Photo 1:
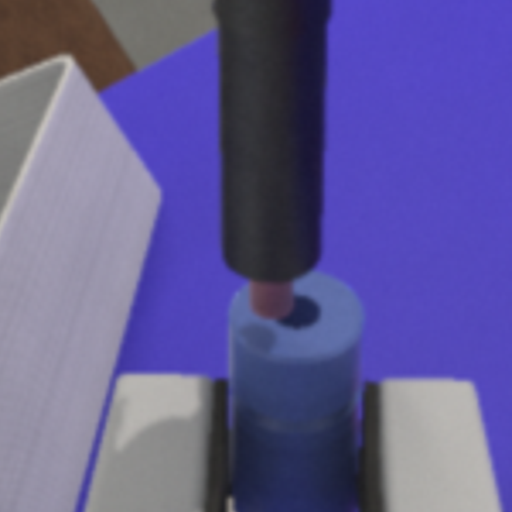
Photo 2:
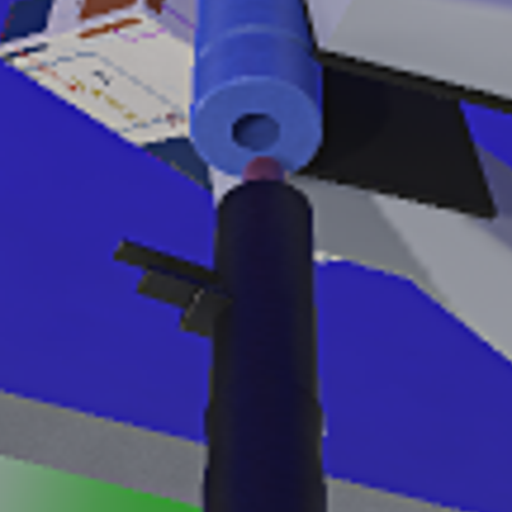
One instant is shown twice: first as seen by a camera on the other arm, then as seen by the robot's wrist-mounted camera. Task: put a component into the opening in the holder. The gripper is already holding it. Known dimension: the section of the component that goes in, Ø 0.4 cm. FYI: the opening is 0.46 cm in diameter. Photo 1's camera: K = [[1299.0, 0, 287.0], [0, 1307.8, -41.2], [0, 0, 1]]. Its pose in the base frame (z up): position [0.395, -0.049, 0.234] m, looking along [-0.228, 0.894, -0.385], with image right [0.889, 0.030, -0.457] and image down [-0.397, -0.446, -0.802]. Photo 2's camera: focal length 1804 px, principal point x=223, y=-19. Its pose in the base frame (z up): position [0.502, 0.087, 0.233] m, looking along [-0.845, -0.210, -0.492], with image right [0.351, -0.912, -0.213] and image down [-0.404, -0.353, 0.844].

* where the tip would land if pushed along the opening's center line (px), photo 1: x=271, y=325
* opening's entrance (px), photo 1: x=296, y=311
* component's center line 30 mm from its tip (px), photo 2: x=264, y=416
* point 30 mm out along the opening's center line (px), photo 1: x=300, y=25
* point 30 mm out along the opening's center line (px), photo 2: x=252, y=368
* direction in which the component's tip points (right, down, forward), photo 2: [0.02, -0.56, 0.83]
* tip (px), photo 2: x=264, y=172
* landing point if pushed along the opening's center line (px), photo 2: x=264, y=155
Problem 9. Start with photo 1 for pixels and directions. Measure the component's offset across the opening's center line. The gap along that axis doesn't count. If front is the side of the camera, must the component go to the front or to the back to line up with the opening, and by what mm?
To the back, 1.8 mm.
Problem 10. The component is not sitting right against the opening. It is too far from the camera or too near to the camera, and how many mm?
Too near to the camera, by 1.8 mm.
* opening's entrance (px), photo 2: x=256, y=132
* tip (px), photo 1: x=271, y=304
